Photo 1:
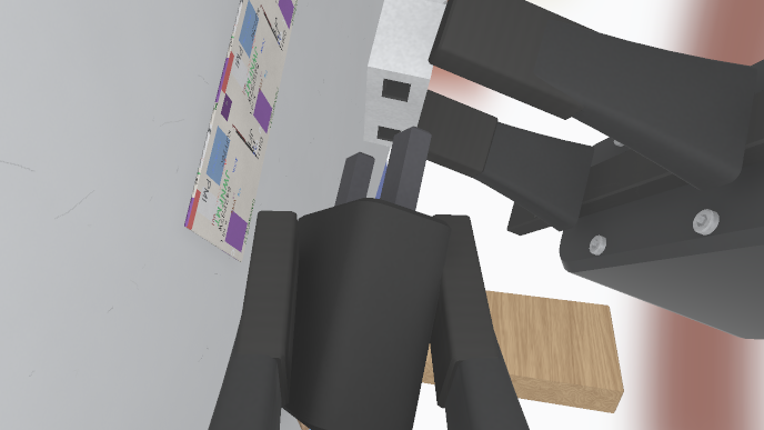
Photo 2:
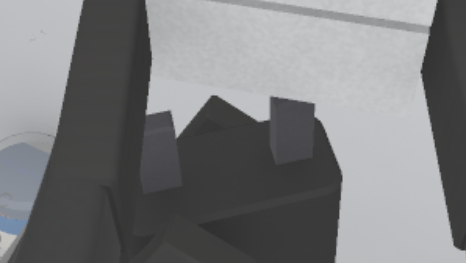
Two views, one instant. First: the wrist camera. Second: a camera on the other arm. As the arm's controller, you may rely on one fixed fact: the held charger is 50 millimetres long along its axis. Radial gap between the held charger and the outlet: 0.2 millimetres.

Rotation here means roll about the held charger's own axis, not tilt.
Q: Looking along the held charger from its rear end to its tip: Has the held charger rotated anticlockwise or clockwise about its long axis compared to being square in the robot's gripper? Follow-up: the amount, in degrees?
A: Clockwise, 22 degrees
